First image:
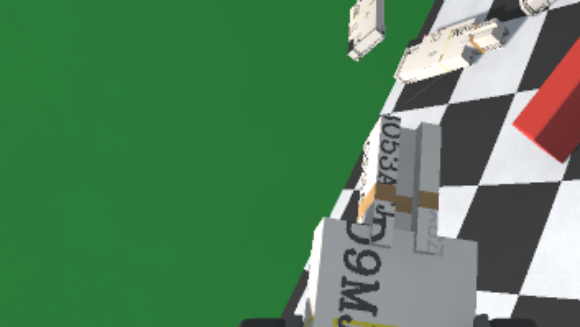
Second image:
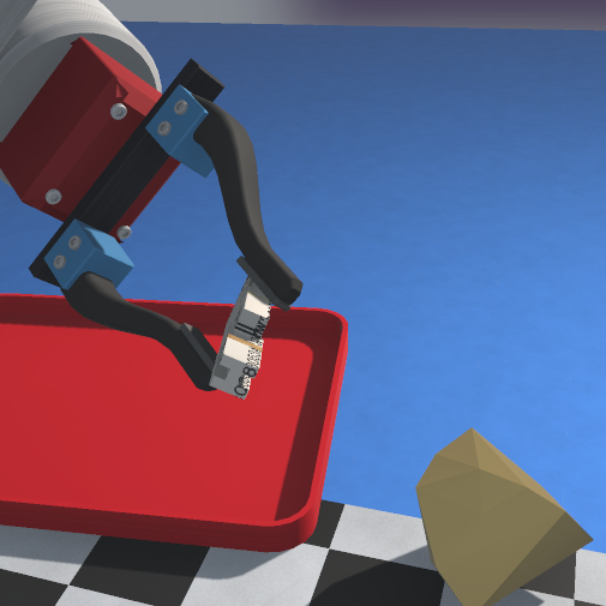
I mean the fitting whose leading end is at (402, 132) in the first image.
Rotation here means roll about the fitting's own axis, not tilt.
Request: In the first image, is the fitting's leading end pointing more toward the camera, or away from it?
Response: Away
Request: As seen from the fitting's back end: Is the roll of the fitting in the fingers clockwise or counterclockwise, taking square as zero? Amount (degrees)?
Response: 16.6° clockwise
